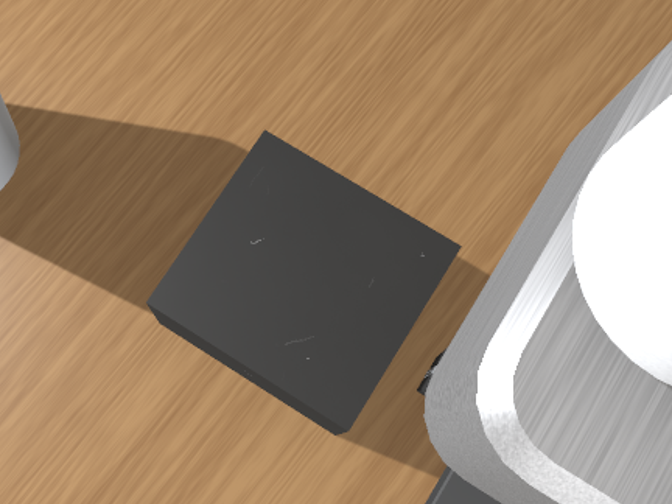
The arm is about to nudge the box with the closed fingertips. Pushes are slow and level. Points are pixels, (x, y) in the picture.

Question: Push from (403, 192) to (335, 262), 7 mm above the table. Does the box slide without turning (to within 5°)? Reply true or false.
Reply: true
